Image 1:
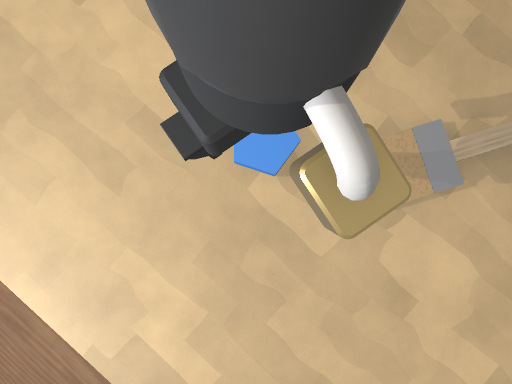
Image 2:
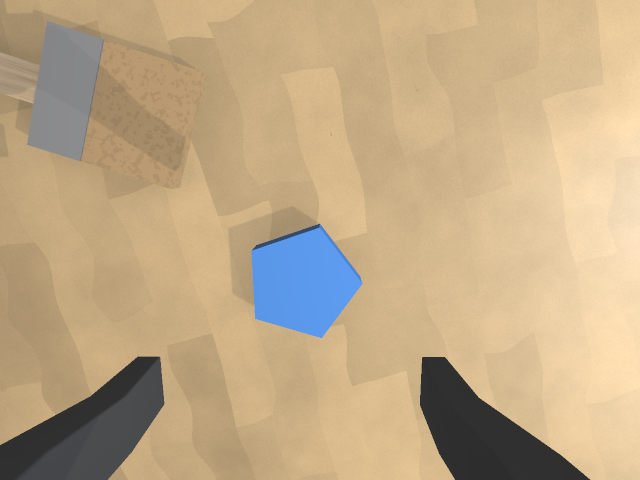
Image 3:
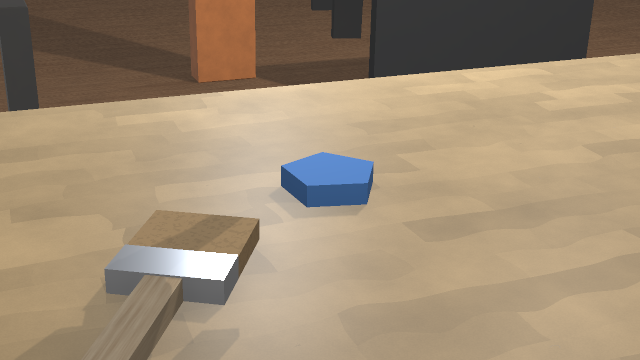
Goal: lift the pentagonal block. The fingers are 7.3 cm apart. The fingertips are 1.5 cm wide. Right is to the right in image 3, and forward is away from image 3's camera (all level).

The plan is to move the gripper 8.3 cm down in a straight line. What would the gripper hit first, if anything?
Nothing
